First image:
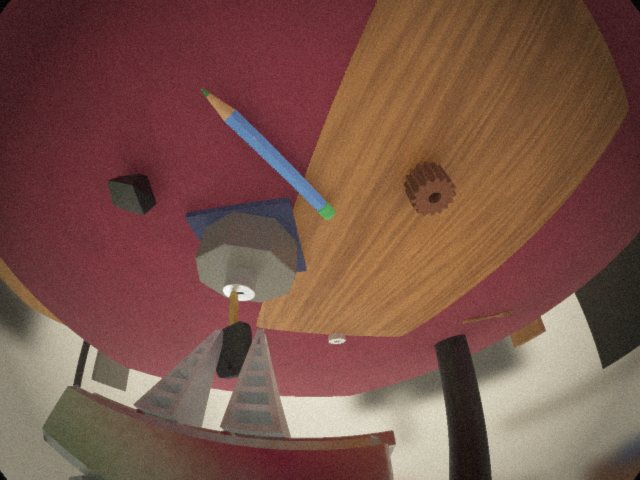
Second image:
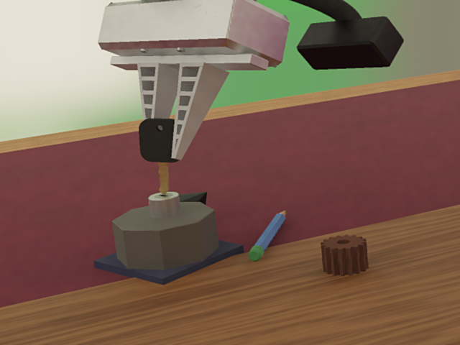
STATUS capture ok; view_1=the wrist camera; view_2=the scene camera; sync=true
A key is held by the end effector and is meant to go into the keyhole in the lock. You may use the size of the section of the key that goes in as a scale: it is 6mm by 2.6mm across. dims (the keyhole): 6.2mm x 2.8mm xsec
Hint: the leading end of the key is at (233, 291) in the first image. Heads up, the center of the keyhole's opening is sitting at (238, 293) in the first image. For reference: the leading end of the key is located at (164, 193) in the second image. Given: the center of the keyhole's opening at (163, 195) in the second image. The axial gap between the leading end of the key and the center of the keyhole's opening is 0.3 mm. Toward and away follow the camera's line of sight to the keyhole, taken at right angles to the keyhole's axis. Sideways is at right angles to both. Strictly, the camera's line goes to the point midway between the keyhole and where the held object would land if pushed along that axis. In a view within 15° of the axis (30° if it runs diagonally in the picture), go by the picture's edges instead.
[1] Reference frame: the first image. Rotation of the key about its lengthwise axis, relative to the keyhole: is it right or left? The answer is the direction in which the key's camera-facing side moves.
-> Left
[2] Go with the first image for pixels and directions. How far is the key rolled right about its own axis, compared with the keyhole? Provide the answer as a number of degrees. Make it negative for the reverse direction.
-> -31.2
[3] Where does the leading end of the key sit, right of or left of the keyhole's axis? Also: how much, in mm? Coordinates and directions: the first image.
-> Left, 3 mm
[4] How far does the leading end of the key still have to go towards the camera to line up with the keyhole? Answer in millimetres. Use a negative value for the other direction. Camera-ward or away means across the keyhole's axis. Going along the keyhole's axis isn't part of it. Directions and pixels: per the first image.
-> -1
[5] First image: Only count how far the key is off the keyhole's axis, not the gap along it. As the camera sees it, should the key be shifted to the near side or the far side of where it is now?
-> the far side
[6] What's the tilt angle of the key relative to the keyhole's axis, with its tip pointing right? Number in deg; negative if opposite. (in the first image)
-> -6.0
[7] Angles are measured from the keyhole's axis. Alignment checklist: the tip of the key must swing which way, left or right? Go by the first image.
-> right
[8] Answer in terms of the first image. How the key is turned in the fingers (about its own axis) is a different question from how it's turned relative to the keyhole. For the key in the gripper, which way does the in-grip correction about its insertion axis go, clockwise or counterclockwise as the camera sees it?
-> clockwise
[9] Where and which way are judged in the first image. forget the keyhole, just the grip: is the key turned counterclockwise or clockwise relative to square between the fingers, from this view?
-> counterclockwise
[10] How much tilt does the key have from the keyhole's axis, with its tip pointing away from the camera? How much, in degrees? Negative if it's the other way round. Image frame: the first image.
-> +2.6
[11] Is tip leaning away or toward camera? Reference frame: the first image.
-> away
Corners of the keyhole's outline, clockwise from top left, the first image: (233, 292), (243, 291), (244, 294), (234, 294)
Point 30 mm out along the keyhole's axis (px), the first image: (232, 343)
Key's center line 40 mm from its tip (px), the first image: (232, 361)
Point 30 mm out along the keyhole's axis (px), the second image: (157, 148)
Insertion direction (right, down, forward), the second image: [0.11, 0.97, 0.22]
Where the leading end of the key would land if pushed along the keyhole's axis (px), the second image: (164, 194)
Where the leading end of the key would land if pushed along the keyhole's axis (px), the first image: (233, 291)
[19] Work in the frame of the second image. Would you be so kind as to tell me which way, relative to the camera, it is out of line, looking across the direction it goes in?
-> Away from the camera
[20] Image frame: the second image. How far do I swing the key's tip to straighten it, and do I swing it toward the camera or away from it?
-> 5.3°, toward the camera
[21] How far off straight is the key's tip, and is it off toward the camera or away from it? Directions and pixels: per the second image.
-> 5.3°, away from the camera
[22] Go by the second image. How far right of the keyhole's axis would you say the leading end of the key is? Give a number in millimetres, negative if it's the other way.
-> +1
